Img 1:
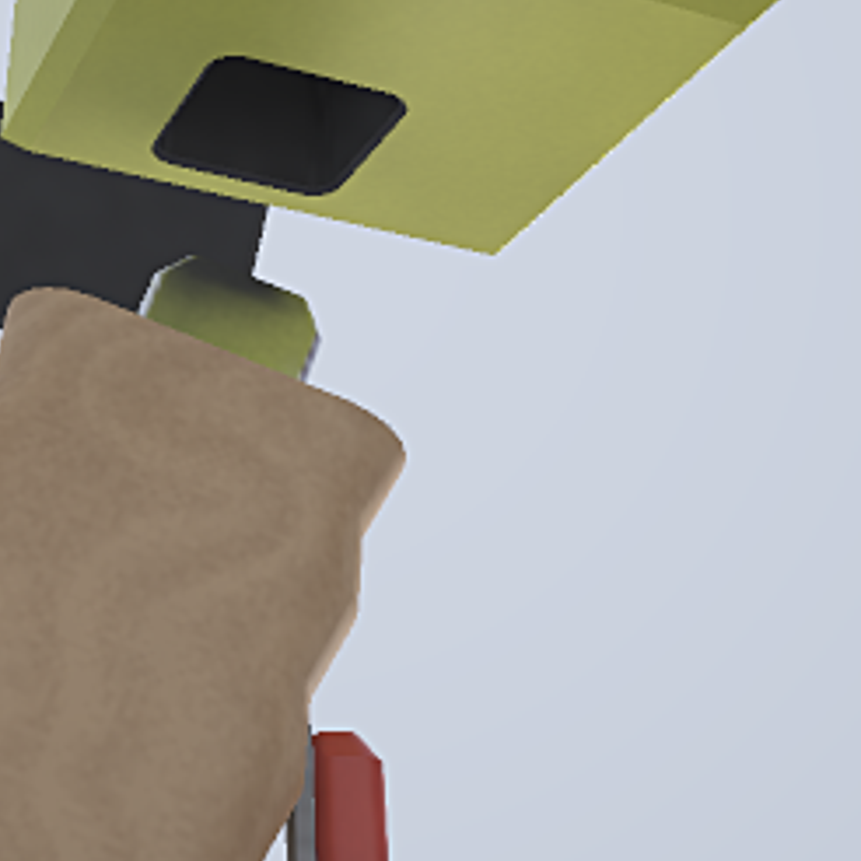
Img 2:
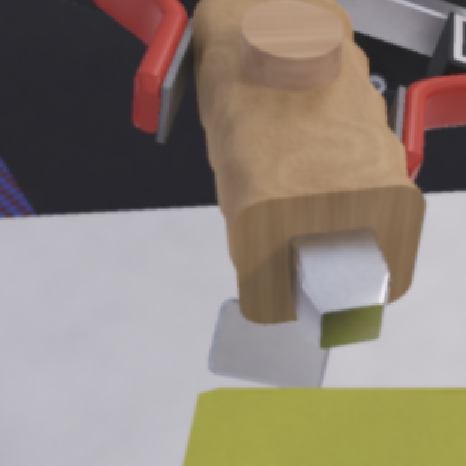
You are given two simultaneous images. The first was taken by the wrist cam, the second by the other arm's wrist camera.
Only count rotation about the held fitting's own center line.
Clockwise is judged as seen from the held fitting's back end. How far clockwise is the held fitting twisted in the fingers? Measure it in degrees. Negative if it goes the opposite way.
12
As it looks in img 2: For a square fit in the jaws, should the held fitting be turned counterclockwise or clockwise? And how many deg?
clockwise, 12°
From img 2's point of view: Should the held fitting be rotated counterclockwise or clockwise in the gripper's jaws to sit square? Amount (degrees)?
clockwise, 12°
